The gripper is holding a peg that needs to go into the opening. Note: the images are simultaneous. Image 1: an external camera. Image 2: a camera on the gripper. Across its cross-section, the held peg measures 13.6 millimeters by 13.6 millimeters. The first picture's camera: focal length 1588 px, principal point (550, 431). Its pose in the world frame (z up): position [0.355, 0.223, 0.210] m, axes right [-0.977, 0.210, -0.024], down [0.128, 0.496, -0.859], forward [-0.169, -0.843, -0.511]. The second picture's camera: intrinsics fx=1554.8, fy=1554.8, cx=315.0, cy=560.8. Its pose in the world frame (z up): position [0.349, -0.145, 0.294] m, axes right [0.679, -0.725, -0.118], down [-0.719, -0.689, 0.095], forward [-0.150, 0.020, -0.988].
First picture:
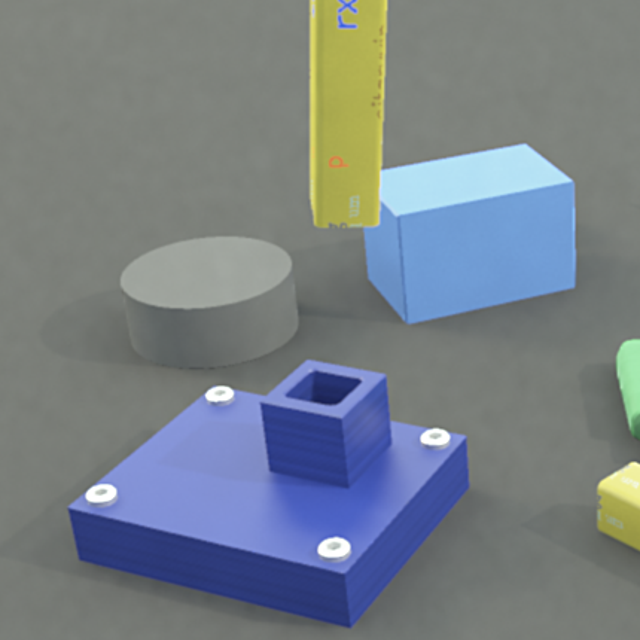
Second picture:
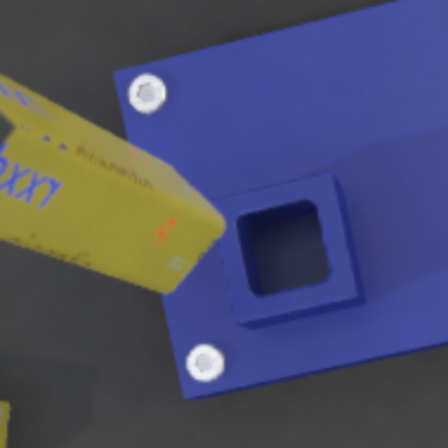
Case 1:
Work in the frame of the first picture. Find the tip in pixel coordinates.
(344, 209)

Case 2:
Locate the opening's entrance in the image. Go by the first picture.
(323, 386)

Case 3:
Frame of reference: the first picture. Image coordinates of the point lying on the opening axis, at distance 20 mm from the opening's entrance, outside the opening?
(314, 308)

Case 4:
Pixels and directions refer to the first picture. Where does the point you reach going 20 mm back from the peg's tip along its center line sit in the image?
(346, 126)

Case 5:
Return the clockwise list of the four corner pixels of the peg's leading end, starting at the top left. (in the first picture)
(309, 193), (373, 192), (380, 226), (315, 228)

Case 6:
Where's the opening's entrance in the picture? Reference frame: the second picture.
(282, 247)

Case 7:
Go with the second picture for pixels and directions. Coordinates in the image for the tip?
(165, 228)

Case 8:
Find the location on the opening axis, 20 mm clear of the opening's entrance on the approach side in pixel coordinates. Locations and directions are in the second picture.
(264, 234)

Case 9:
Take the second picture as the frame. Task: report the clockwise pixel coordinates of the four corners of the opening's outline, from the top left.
(233, 215), (314, 196), (331, 279), (250, 298)

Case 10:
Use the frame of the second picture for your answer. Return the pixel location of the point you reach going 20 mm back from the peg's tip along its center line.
(103, 202)

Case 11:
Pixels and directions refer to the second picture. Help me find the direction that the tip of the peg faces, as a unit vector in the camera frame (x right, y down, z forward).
[0.30, -0.03, 0.95]

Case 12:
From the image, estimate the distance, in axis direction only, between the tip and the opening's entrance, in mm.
45.0

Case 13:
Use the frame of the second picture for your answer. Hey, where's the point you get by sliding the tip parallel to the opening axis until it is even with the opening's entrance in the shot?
(222, 260)

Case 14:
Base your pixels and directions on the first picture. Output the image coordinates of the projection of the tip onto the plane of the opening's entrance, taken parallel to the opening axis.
(362, 394)

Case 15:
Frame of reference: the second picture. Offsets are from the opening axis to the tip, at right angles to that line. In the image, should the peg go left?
No

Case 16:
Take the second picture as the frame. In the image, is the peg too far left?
Yes

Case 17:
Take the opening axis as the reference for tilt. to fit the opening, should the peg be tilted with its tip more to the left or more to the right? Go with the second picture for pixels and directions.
left

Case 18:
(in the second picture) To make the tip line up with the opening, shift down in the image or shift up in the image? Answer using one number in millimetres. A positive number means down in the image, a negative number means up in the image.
-1.9

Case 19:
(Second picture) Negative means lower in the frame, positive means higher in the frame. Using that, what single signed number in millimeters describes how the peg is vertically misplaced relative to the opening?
-1.9 mm

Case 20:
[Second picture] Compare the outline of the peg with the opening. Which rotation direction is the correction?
Clockwise

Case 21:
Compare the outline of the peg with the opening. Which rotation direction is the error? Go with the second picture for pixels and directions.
Counterclockwise

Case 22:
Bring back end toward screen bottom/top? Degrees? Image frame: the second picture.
Toward screen bottom, 3°
